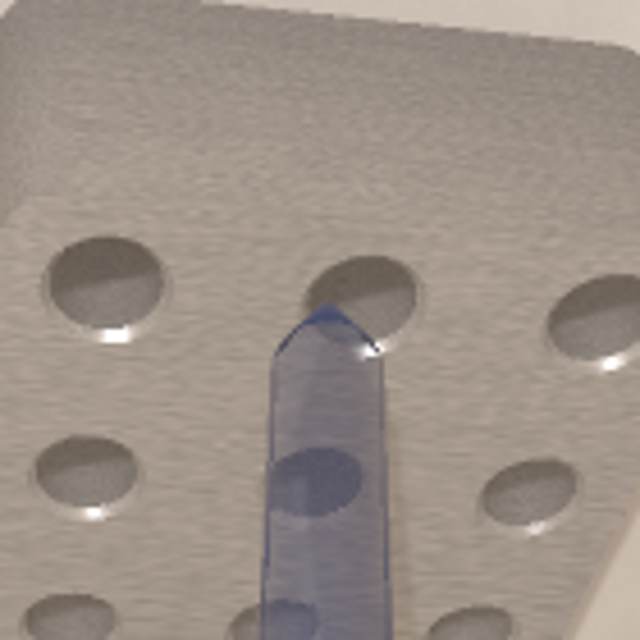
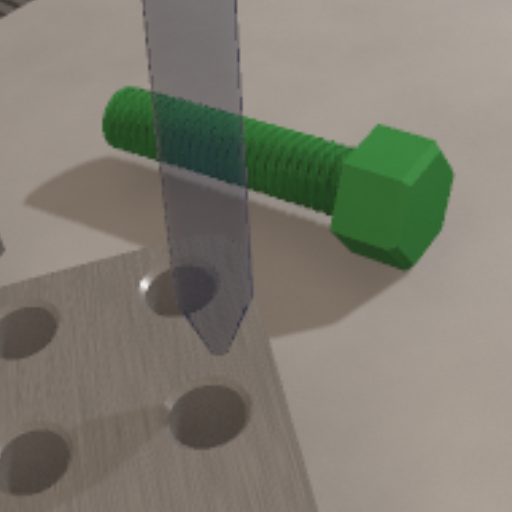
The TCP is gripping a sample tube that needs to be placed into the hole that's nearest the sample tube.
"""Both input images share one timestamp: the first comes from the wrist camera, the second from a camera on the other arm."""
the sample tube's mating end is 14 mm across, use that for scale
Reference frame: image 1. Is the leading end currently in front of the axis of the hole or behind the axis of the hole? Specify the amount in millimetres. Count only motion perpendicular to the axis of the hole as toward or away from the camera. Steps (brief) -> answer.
Image 1: leading end at (327, 314), hole at (363, 308)
Image 2: leading end at (219, 349), hole at (206, 412)
Let g be the gap along the axis, d the offset away from image 1's camera, and s the offset to the right in image 1
s ≈ -4.7 mm
In image 1 it looks -0.3 mm out along the axis: 0.66 g + 0.75 d + 0.01 s = -0.3
In image 2 it looks 5.6 mm across the axis (right is positive): -0.96 d + 0.29 s = 5.6
Solving: g = 7.9 mm, d = -7.3 mm
=> in front, 7.3 mm
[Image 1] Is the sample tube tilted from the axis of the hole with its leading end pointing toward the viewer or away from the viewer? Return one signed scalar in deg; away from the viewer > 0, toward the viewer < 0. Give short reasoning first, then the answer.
If it were straight, the sample tube would be seen about 41° from end-on
It's seen about 32° from end-on
Its tail end leans 41 - 32 = 9° toward the viewer, so its leading end points away from the viewer
=> 9
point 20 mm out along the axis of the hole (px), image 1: (384, 413)
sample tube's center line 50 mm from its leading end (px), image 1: (326, 570)
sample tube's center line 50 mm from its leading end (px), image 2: (197, 102)
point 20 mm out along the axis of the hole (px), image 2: (184, 341)
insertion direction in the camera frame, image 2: [0.08, 0.58, 0.81]
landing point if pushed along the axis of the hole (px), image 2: (226, 377)
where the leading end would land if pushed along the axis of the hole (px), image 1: (320, 273)
